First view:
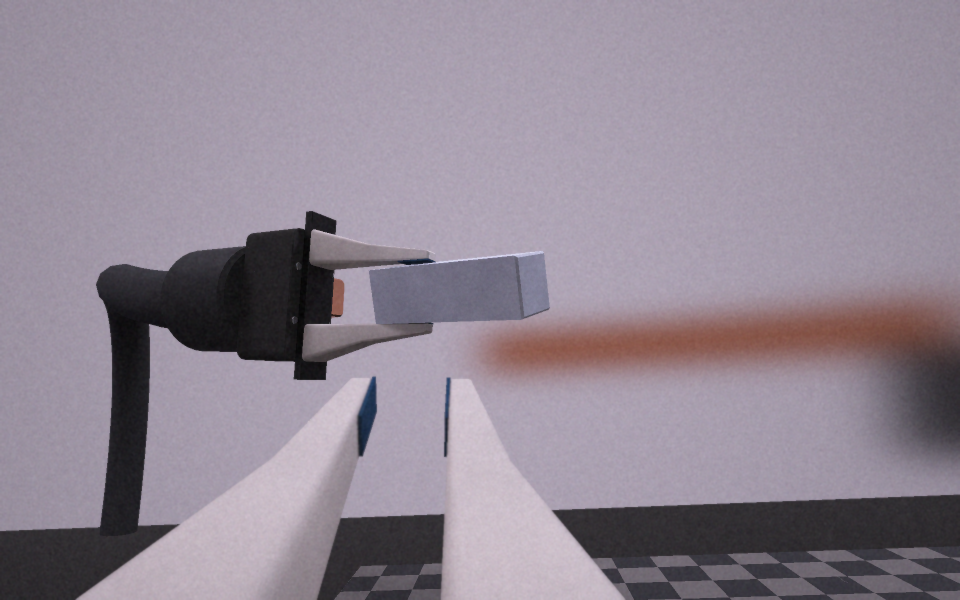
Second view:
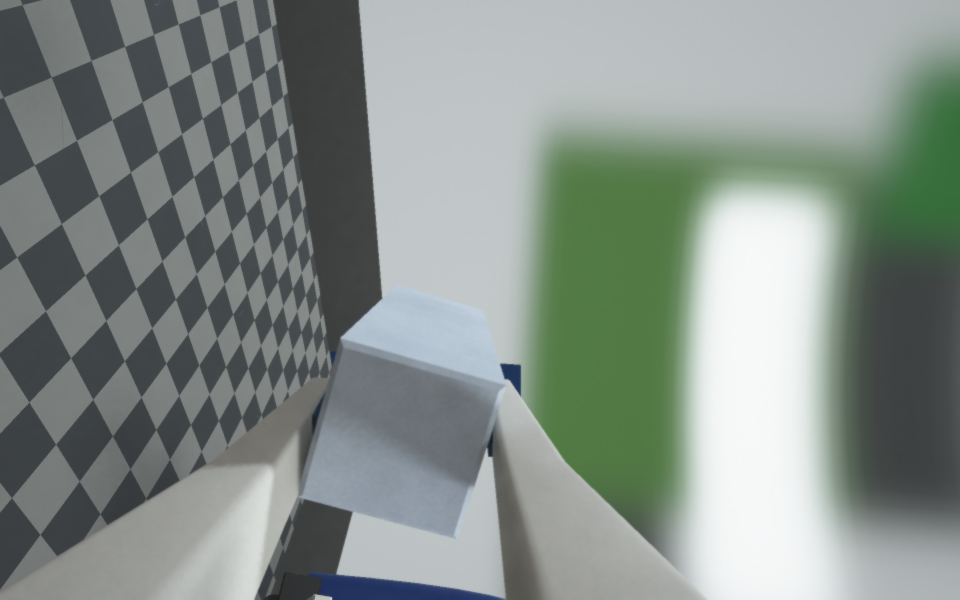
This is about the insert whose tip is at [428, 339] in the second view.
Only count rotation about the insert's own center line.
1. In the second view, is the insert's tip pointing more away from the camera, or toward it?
away

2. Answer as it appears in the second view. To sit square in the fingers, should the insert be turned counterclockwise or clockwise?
counterclockwise

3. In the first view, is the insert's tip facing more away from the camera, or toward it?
toward
